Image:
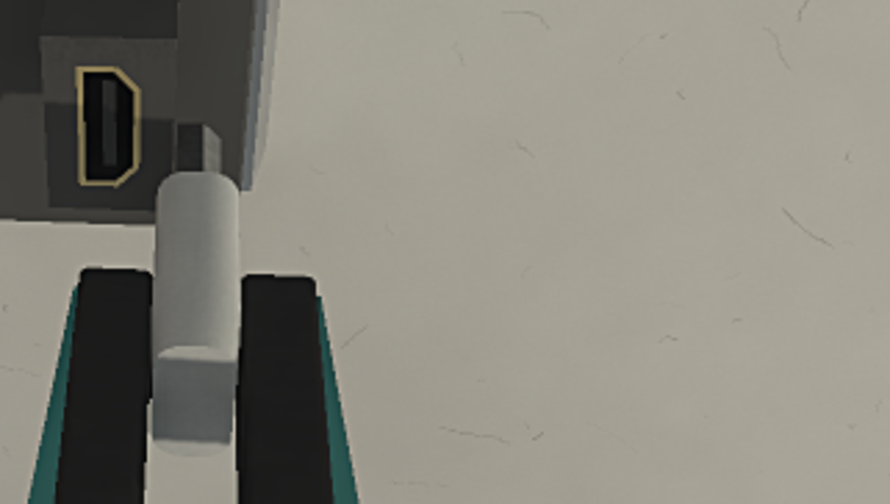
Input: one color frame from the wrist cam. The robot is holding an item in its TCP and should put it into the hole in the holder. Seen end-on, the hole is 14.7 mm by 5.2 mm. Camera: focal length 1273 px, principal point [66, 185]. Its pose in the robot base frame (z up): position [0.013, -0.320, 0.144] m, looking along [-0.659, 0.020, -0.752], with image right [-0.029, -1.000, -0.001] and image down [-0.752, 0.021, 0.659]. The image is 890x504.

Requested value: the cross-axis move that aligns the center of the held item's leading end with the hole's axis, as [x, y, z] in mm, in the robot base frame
[5.6, 9.4, -0.8]

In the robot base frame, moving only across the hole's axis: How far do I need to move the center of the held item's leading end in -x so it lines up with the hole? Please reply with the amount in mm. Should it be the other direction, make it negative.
-5.6

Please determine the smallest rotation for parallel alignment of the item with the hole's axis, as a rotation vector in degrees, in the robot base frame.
[0, 0, 0]

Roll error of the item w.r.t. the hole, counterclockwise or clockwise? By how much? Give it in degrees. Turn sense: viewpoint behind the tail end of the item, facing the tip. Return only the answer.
0°

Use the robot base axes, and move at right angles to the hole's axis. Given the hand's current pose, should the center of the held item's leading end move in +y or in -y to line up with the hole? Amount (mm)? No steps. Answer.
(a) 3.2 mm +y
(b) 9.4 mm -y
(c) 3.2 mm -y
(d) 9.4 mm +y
d

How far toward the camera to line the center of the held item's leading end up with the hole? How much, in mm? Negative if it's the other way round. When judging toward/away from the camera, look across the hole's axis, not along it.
5.3

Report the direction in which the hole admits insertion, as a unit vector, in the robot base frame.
[0.00, -0.09, -1.00]

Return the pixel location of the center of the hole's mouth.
[108, 128]

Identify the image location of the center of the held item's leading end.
[196, 173]

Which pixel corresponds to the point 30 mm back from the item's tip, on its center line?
[193, 391]

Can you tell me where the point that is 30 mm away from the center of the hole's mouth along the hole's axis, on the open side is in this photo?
[87, 343]

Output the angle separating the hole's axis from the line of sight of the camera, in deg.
39°

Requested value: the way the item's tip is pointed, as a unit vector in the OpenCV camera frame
[0.09, -0.66, 0.75]

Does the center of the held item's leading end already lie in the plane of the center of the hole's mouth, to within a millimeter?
yes

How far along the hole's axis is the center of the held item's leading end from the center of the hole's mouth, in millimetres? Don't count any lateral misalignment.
0.1 mm

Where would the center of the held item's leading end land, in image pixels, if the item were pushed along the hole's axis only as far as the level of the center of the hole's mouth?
[196, 172]

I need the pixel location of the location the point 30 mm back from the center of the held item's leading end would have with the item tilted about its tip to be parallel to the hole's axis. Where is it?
[193, 391]
